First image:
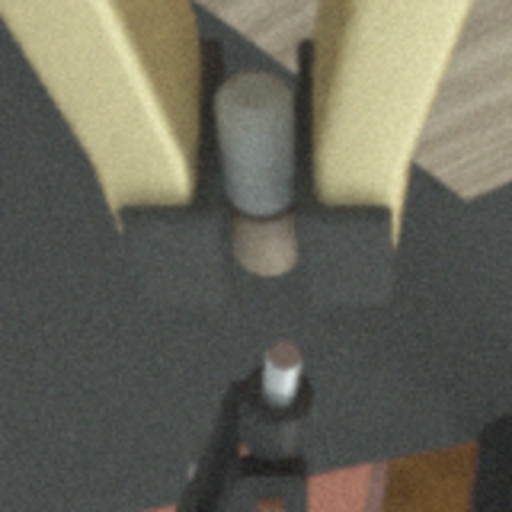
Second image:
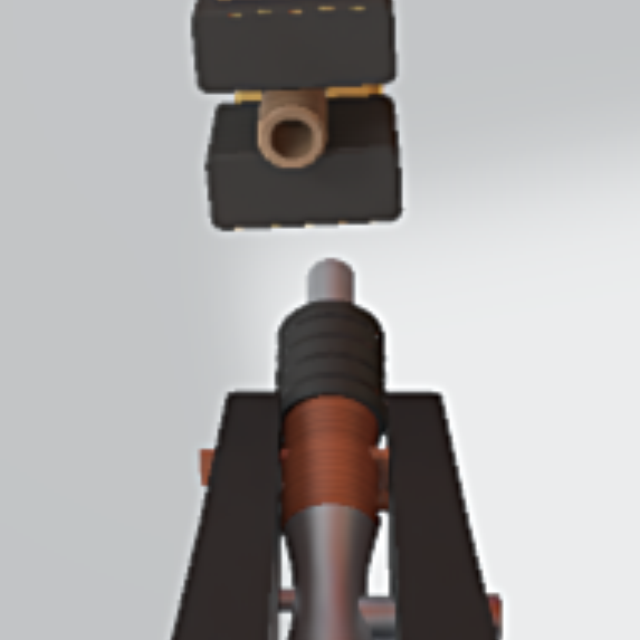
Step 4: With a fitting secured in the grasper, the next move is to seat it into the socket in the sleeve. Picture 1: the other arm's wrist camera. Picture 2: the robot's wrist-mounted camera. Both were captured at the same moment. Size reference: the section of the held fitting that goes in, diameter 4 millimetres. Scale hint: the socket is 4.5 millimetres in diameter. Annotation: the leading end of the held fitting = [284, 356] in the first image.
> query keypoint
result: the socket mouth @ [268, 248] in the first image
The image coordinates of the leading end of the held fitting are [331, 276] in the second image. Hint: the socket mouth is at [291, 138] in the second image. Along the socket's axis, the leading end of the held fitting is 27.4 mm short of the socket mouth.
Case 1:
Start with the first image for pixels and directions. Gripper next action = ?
Swing the fitting's back end 8 deg to the right, pivoting on its tip. Move the fitting 0.5 mm to the left and 3.9 mm toward the viewer. Then slide it straight in.
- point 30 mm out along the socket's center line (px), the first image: [283, 397]
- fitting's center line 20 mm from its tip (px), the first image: [269, 440]
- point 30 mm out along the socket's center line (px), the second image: [282, 296]
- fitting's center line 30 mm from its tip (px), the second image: [330, 557]
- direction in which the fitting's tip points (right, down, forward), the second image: [0.00, -0.46, 0.89]
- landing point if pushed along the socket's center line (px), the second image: [330, 135]
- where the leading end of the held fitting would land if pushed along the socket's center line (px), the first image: [270, 215]
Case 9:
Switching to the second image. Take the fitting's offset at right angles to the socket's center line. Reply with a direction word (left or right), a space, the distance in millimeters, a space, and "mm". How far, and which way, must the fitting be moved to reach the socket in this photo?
left 3.9 mm
